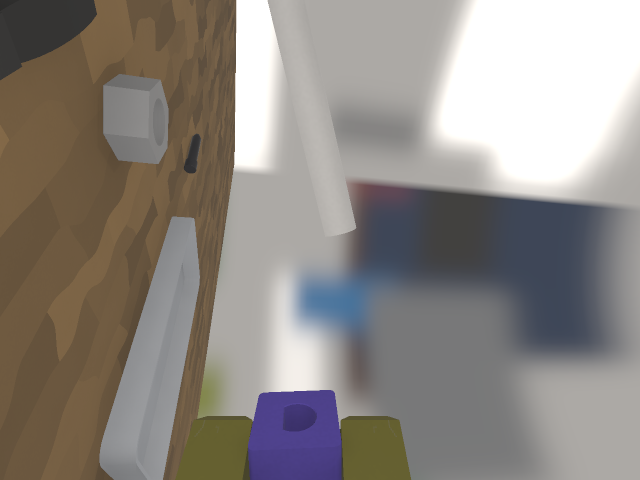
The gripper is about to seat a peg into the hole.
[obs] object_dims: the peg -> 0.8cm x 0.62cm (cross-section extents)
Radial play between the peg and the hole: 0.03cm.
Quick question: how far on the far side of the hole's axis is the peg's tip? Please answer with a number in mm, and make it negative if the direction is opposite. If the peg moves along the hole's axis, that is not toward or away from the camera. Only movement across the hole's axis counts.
10.2
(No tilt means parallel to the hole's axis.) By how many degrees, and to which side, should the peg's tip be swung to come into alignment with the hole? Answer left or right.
13 degrees, left
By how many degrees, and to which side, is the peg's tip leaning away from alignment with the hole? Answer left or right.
13 degrees, right
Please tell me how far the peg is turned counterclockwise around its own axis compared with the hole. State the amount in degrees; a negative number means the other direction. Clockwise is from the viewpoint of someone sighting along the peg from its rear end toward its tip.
-19
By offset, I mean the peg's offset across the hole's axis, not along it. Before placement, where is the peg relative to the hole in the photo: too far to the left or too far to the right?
It's too far to the right.
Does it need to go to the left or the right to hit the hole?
left
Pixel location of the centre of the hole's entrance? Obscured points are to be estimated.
(296, 416)
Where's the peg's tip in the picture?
(338, 231)
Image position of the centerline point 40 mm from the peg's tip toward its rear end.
(293, 40)
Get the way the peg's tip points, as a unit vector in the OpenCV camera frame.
[0.24, 0.95, 0.18]
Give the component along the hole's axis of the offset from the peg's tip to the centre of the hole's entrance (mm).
37.8 mm
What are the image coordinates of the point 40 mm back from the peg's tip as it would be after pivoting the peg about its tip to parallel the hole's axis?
(337, 35)
